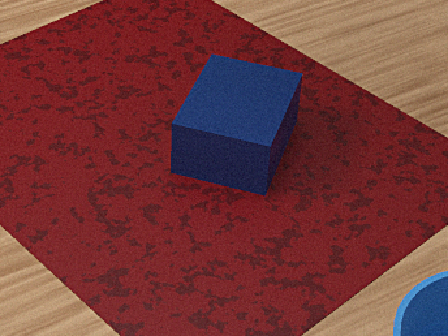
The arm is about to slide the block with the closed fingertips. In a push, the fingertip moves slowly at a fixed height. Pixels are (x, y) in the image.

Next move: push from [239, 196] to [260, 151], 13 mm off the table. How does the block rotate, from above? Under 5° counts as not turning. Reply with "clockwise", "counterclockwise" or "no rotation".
counterclockwise
